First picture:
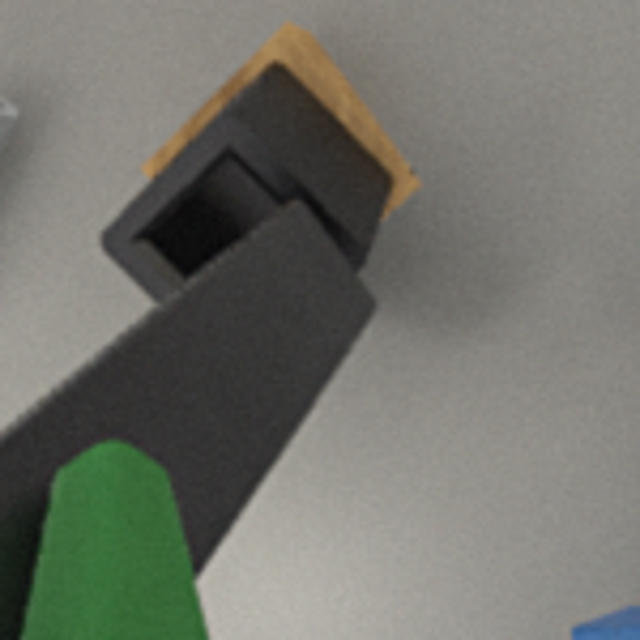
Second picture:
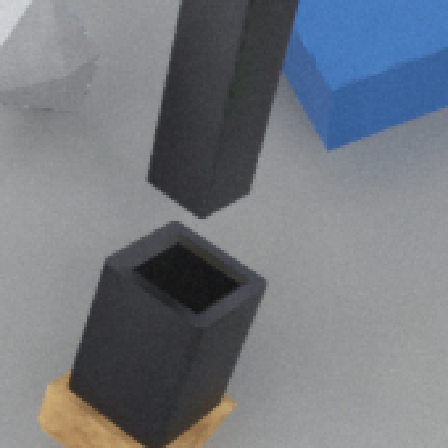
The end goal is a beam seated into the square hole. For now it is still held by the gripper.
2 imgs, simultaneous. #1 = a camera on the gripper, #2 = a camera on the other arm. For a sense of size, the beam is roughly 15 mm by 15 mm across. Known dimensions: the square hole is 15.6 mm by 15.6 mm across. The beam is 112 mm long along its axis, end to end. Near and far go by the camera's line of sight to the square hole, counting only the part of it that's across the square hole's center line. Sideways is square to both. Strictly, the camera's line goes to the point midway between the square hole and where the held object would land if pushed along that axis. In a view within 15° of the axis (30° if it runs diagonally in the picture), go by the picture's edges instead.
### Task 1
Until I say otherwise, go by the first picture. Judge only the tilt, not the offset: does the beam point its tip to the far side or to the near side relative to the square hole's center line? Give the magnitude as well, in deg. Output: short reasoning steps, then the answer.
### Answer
If it were straight, the beam would be seen about 23° from end-on
It's seen about 19° from end-on
Its rear end leans 23 - 19 = 4° to the near side, so its tip points to the far side
Final answer: far side, 4 deg

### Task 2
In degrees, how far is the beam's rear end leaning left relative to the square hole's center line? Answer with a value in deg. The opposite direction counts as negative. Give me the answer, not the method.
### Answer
+6

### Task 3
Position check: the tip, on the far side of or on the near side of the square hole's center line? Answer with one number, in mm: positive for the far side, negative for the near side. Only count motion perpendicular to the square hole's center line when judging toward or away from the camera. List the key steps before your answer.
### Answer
The first picture: tip at [287, 290], square hole at [230, 248]
The second picture: tip at [198, 185], square hole at [187, 271]
Let g be the gap along the axis, d the offset away from the first picture's camera, and s the offset to the right in the first picture
s ≈ 7.9 mm
In the first picture it looks 0.4 mm out along the axis: 0.38 g + 0.92 d - 0.06 s = 0.4
In the second picture it looks 16.1 mm out along the axis: 0.82 g - 0.08 d + 0.57 s = 16.1
Solving: g = 13.7 mm, d = -4.7 mm
Final answer: -4.7

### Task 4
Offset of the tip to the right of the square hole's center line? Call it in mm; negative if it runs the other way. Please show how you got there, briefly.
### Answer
Tip at [287, 290], square hole at [230, 248]
Gap along the axis ≈ 13.8 mm
Pushed straight in, it lands at [307, 250]
Its miss has a component of 67.1 px right
Scale that way ≈ 8.5 px/mm
Offset = 67.1 / 8.5 = 7.9 mm
Final answer: +7.9
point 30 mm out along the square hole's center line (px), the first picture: [168, 344]
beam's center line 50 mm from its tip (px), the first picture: [142, 444]
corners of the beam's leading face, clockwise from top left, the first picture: [194, 274], [297, 195], [382, 308], [275, 382]
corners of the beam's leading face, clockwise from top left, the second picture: [143, 179], [195, 153], [252, 192], [201, 220]
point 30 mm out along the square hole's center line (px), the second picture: [233, 141]
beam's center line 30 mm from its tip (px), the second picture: [228, 52]
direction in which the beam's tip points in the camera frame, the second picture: [-0.18, 0.78, 0.60]
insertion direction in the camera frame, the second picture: [-0.28, 0.80, 0.53]
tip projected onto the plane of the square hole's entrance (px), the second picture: [179, 242]

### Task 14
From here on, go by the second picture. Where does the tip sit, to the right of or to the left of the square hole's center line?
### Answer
left

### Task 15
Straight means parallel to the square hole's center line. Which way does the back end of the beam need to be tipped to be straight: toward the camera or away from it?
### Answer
The back end needs to be tipped away from the camera.

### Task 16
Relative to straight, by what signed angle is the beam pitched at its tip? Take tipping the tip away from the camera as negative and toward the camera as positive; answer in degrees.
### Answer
-5°
